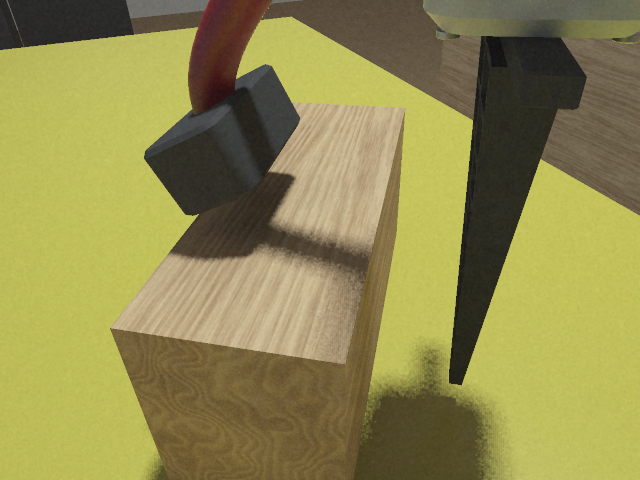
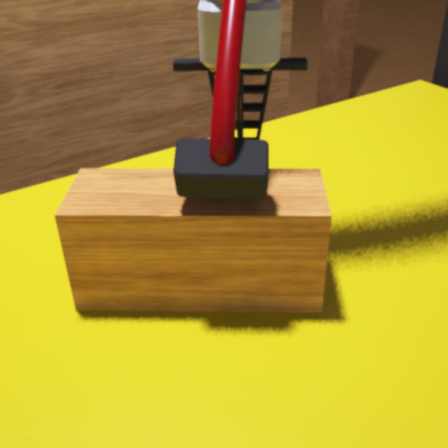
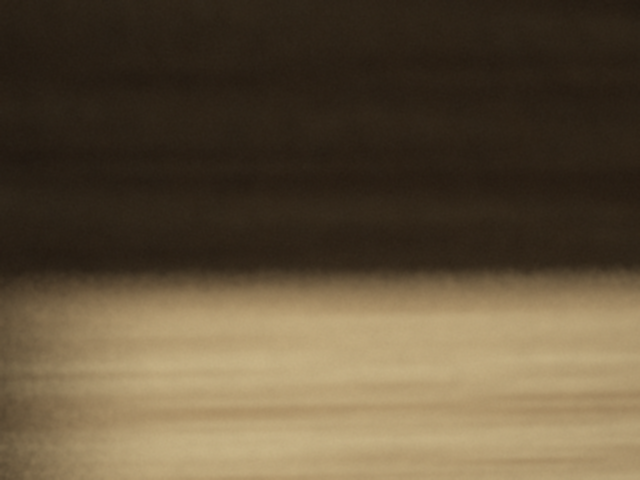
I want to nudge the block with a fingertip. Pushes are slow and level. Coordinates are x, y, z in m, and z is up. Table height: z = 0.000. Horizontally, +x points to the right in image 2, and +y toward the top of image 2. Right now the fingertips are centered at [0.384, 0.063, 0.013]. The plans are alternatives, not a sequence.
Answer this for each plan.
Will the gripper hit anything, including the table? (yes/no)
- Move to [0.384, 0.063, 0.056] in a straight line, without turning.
no
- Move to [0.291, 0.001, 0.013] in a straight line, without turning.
yes
